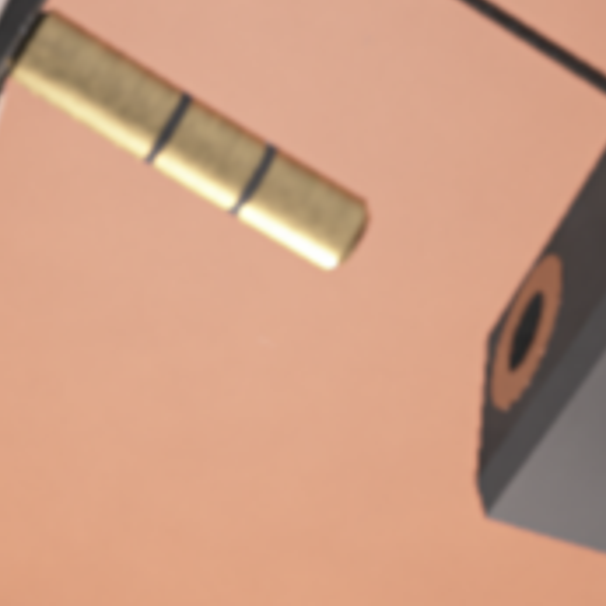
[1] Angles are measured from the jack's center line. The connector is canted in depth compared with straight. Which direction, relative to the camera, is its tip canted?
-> Away from the camera
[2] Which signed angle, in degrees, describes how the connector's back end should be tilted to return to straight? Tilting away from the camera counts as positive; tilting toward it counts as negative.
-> +4°
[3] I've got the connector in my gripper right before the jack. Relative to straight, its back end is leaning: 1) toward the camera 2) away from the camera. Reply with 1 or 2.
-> 1
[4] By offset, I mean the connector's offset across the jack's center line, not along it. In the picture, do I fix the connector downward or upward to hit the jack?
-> Fix it downward in the picture.
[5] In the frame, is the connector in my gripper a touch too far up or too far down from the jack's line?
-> up
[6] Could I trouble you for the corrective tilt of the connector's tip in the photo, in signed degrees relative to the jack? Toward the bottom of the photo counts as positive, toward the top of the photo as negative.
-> -10°
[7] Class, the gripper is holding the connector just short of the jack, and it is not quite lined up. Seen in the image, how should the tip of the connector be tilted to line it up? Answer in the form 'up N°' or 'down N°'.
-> up 10°
